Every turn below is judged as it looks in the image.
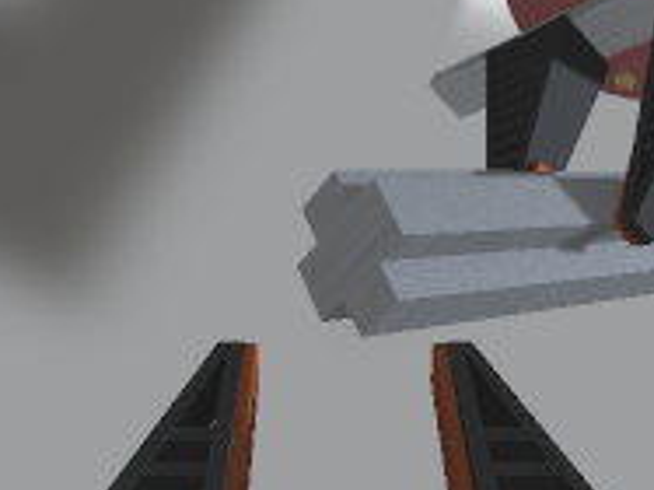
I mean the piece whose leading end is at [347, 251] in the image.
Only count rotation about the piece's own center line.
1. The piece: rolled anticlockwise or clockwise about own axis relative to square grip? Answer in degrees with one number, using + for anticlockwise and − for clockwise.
22.7
